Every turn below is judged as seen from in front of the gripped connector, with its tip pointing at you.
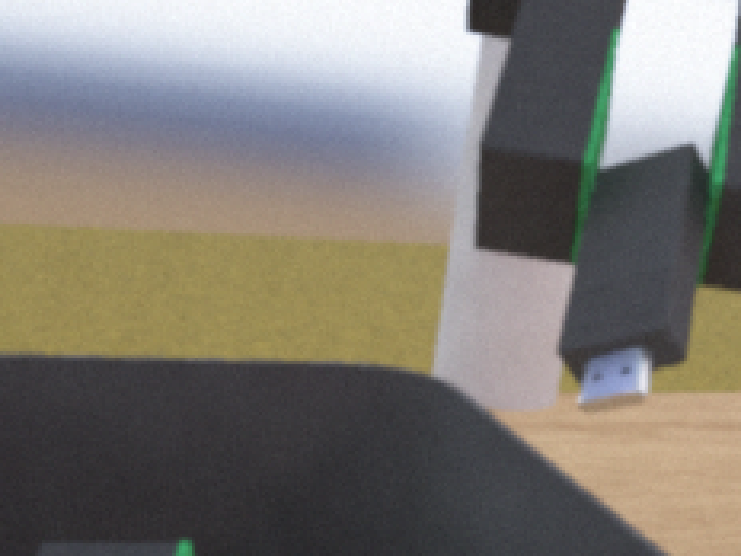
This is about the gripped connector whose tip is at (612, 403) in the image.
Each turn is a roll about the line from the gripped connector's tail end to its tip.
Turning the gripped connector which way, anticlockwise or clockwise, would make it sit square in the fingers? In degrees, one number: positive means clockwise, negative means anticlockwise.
31
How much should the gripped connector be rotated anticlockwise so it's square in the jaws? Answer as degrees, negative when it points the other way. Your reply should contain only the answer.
-31
